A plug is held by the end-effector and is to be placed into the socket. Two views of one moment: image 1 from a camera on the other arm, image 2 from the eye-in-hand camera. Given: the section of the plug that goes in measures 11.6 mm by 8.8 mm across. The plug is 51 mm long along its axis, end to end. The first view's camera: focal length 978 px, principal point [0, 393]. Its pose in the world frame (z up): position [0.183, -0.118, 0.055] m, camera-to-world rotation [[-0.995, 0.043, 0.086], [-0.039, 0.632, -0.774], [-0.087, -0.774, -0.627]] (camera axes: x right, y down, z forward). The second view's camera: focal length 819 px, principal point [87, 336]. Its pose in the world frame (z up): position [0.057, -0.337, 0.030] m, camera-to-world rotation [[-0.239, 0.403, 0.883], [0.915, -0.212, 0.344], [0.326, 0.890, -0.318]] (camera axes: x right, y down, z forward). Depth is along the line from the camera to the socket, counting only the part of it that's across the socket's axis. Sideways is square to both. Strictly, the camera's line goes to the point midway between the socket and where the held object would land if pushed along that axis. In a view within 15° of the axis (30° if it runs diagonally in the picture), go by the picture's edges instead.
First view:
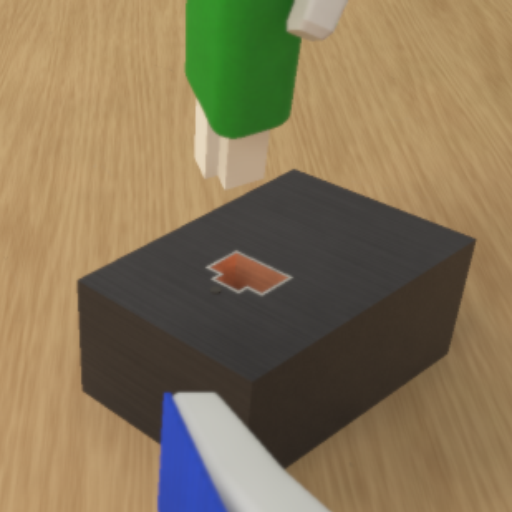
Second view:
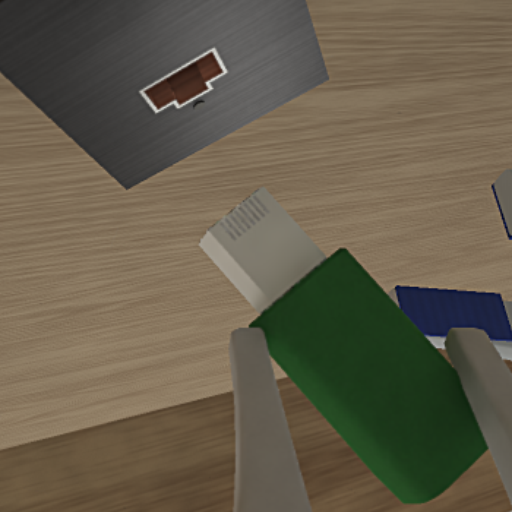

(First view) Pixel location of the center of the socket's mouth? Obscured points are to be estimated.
[248, 272]
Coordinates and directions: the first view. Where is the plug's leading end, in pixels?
[231, 159]
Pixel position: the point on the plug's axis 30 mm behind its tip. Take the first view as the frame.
[242, 14]
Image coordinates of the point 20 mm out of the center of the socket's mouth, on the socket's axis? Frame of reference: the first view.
[257, 170]
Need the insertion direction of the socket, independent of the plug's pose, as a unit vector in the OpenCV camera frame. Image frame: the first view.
[0.09, 0.77, 0.63]
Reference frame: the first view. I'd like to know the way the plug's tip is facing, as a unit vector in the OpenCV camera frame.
[0.15, 0.46, 0.87]
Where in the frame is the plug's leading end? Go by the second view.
[229, 214]
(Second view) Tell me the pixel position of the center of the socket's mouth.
[183, 81]
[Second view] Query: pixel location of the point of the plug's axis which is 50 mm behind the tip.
[449, 462]
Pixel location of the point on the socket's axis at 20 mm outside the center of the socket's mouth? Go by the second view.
[231, 185]
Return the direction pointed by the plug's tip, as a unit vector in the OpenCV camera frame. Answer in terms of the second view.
[-0.64, -0.76, 0.11]
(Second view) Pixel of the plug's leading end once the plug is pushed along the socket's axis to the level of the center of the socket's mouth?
[177, 99]
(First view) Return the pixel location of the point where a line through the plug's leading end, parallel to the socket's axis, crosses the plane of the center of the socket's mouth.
[223, 275]
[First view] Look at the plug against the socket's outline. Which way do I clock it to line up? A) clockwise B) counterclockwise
B
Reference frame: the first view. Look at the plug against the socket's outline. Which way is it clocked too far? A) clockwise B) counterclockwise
A
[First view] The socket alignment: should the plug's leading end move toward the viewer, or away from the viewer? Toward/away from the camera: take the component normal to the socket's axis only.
away
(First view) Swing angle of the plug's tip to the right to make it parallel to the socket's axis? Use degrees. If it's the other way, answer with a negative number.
1
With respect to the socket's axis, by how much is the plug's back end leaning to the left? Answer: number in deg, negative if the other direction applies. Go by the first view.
-1
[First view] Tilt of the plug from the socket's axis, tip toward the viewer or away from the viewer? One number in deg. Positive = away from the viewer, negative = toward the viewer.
23
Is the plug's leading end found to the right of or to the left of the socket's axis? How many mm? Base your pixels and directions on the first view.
left, 4.3 mm
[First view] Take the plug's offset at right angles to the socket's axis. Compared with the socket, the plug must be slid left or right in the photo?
Right
